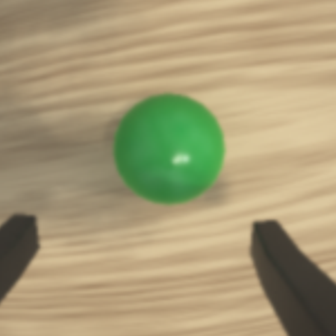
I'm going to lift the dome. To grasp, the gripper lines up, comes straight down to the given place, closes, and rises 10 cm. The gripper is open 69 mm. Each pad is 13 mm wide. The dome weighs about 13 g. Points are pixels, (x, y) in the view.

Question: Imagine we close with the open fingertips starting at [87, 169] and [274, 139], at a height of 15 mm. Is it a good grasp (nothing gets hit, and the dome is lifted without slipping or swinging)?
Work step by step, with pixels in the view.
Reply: Way in: clear.
The fingers overlap it by 7 mm from their tips.
They meet a corner or a slope.
That's too steep for friction to hold.
Answer: No
